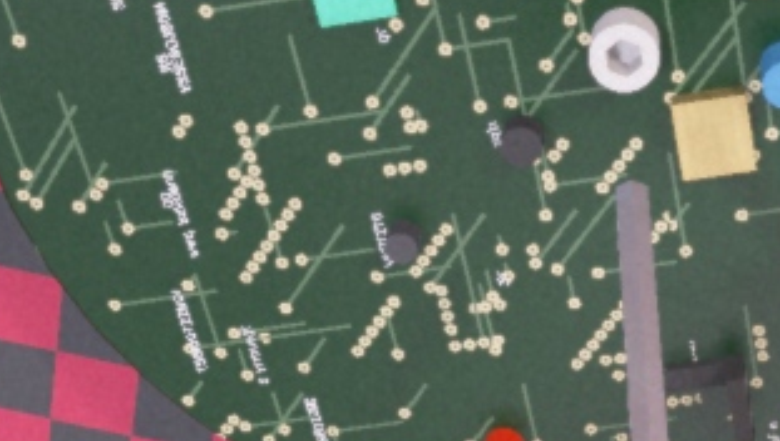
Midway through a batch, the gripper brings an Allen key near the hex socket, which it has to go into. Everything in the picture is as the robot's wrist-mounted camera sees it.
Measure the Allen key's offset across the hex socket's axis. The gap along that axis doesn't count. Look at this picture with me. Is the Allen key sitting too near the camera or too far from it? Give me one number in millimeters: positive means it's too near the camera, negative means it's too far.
-5.4 mm
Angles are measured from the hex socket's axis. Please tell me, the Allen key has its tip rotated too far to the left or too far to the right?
Too far to the left.
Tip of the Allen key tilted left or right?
Left
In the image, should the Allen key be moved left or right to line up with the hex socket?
Left
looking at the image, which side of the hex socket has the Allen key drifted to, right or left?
right
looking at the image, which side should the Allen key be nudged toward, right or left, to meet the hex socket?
left
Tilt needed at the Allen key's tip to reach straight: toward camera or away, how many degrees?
Away, 21°
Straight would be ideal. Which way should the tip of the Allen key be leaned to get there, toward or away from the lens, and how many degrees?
Away from the lens, 21°
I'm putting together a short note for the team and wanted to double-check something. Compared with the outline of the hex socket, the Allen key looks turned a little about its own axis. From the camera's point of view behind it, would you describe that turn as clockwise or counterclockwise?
Clockwise
